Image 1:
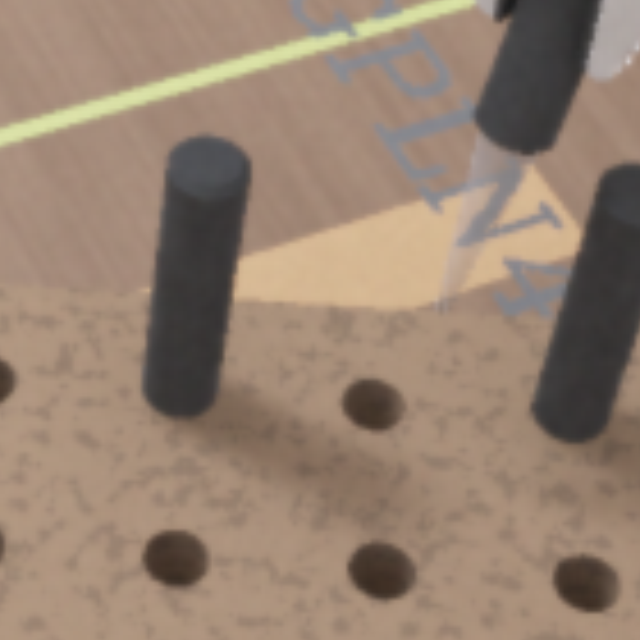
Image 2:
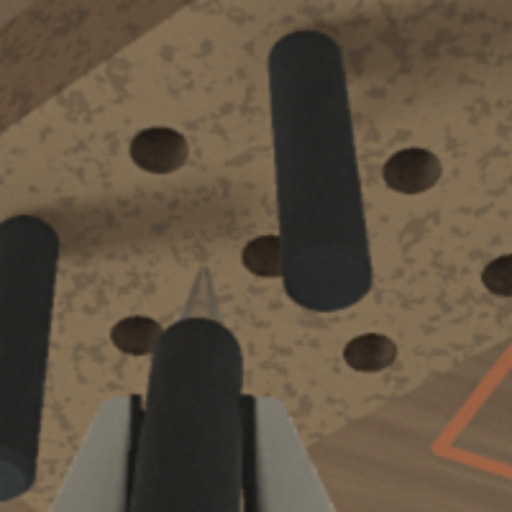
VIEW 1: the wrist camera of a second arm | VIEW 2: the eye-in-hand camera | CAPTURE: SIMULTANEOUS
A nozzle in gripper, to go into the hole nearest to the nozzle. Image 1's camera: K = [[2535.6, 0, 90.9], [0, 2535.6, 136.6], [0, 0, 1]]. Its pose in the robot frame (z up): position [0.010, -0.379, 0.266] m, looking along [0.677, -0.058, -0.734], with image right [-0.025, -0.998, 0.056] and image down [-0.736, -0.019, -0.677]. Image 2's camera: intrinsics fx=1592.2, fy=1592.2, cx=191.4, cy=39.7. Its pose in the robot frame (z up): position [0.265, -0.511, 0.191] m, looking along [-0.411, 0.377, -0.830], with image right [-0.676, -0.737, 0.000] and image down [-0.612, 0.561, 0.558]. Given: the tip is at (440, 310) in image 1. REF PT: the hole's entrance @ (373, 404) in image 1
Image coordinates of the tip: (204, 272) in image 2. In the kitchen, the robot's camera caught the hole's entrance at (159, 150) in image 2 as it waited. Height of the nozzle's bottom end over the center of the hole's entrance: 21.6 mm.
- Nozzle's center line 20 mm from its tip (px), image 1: (504, 152)
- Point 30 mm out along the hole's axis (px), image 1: (413, 232)
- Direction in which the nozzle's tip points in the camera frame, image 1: [-0.26, 0.84, 0.48]
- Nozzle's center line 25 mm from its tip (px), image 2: (196, 368)
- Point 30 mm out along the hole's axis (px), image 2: (154, 324)
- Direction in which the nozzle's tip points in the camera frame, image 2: [0.04, -0.23, 0.97]
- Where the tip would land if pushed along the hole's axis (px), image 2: (202, 151)
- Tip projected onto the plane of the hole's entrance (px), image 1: (410, 431)
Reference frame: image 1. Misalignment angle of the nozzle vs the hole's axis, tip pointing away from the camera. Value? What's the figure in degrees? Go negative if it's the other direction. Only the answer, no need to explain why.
-20
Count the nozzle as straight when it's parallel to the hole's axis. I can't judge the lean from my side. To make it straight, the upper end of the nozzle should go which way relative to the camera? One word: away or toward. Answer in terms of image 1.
toward
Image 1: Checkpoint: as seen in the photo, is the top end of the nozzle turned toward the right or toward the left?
right
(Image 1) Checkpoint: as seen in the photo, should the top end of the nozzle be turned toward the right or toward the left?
left
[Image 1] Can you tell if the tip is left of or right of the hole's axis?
Right
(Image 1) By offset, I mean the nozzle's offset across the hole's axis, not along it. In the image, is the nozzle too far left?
No
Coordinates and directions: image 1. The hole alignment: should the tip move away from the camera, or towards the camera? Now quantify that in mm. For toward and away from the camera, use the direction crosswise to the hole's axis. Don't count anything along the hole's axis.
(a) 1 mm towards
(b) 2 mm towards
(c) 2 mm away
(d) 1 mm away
c
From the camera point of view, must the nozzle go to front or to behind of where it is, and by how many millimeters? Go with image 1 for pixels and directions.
To behind, 2 mm
